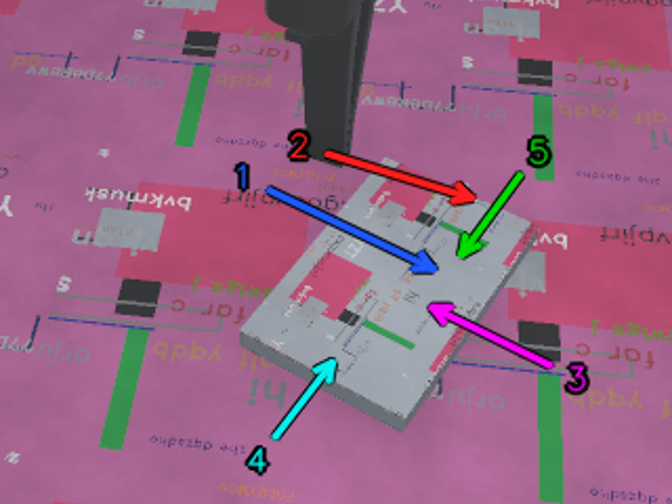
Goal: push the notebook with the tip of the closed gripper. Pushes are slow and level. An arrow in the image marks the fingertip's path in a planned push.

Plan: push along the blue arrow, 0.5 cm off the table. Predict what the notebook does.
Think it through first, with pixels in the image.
The push goes from (269, 190) to (432, 268).
In the image, it goes mostly right.
The center of mass is at (393, 284).
The push's line passes above the center of mass.
Pushing right, above the center of mass, turns it clockwise.
Answer: It slides, and turns clockwise by about 30° (seen from above).
